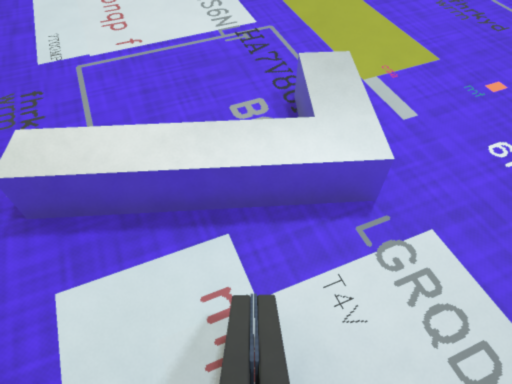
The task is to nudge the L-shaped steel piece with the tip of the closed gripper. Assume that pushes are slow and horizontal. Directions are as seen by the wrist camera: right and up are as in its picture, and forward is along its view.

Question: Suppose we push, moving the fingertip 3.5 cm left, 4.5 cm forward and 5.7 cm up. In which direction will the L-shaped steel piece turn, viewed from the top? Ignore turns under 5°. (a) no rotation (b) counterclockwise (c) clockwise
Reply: c

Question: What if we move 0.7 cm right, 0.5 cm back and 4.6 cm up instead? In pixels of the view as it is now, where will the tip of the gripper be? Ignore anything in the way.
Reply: (276, 173)

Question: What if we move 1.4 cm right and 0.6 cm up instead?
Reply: (299, 307)
